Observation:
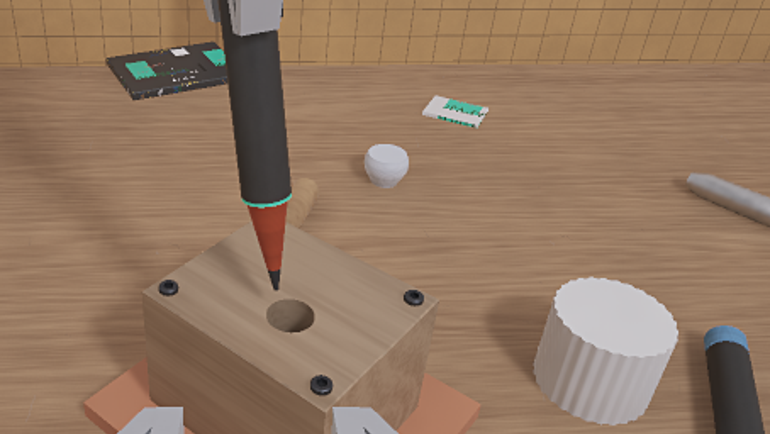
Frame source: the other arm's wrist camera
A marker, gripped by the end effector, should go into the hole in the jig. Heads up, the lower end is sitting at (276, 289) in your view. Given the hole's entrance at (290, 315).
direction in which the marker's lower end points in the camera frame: [0.10, 0.91, 0.41]
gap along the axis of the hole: 7.7 mm
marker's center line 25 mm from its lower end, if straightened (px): (280, 215)
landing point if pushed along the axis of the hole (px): (275, 310)
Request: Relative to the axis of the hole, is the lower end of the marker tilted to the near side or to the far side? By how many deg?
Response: 8° to the near side
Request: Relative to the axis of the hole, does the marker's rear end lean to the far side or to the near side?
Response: far side
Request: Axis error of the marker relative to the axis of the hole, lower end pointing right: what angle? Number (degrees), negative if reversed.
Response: 8
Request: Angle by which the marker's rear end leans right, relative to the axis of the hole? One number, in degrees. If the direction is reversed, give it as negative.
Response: -8
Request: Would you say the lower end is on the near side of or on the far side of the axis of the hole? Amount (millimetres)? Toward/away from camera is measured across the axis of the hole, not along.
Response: 1.7 mm to the far side
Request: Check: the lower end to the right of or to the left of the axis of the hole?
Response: left
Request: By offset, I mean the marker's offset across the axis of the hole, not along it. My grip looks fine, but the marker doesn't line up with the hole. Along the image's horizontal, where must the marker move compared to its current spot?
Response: To the right of it.
